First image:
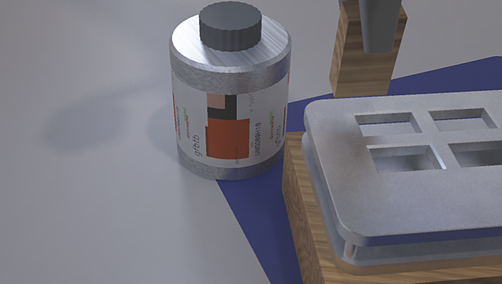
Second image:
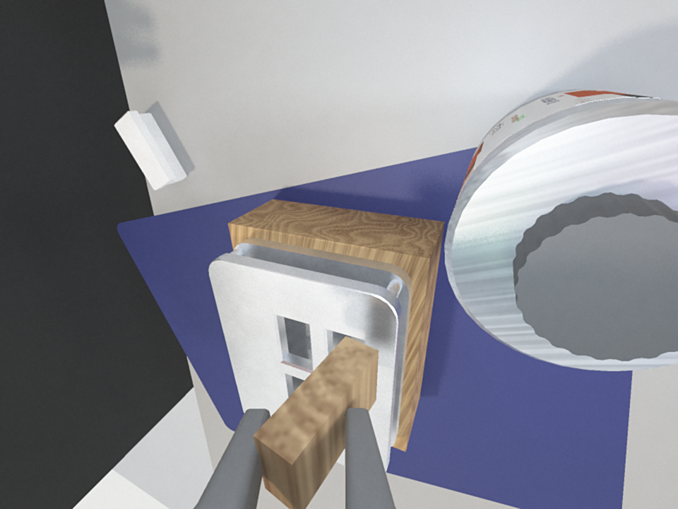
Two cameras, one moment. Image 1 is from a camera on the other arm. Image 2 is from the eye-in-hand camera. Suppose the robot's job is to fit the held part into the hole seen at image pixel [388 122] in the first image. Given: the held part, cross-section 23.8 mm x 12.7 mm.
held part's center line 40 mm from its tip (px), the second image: (283, 469)
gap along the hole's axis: 12.3 mm
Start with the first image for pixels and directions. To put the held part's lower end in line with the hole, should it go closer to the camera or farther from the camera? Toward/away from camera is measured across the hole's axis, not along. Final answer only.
closer
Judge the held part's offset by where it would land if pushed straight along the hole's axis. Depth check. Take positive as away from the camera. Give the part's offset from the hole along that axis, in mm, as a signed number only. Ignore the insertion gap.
+6.3
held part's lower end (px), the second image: (361, 368)
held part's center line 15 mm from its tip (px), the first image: (362, 61)
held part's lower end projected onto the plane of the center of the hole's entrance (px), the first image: (353, 108)
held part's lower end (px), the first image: (357, 86)
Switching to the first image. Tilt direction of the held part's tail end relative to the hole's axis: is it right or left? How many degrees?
right, 3°
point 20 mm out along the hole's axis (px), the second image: (322, 399)
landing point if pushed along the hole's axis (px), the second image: (372, 345)
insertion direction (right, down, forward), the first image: [-0.02, 0.78, 0.63]
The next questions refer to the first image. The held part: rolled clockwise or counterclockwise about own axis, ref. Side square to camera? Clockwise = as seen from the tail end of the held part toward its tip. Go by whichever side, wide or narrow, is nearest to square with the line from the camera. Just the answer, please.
counterclockwise
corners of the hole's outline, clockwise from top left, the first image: (354, 113), (411, 110), (423, 131), (364, 134)
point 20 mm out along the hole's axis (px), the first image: (396, 85)
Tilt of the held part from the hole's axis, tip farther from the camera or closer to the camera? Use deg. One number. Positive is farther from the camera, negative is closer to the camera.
9
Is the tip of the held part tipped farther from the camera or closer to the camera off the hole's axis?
farther
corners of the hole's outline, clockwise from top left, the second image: (325, 330), (363, 341), (362, 389), (328, 377)
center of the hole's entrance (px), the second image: (344, 361)
